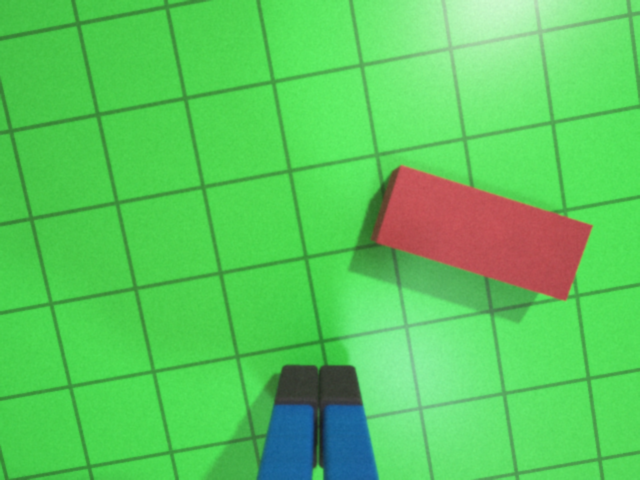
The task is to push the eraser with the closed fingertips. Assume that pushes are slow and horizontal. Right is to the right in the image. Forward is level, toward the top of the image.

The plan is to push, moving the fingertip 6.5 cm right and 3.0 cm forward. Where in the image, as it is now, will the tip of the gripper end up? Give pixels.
(558, 284)

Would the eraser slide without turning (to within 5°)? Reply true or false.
false
